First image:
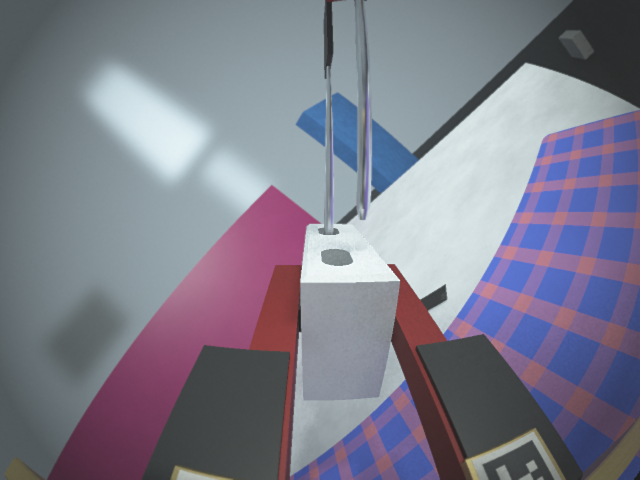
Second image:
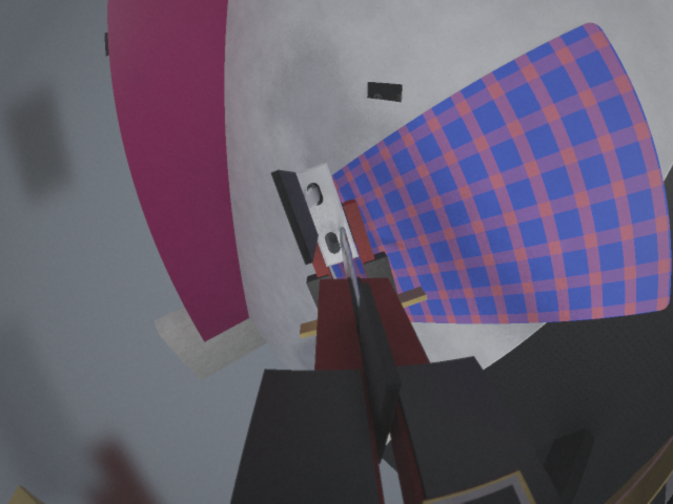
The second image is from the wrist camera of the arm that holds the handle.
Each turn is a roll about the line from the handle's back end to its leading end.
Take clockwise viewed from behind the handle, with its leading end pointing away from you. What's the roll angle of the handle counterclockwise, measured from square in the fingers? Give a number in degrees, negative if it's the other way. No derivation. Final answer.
0
